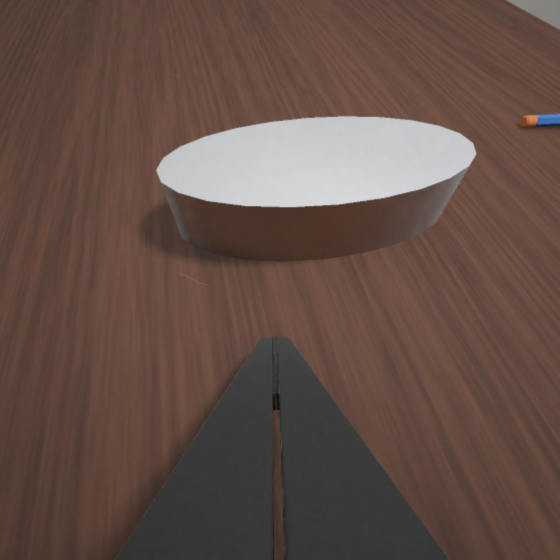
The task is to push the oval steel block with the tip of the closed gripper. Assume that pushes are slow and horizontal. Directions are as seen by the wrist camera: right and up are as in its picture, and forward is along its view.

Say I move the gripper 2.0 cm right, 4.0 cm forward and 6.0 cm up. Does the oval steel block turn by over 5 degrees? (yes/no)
no

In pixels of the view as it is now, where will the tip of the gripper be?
[313, 214]

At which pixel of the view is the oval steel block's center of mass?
[317, 187]

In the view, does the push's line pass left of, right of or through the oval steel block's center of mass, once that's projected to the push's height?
Through it
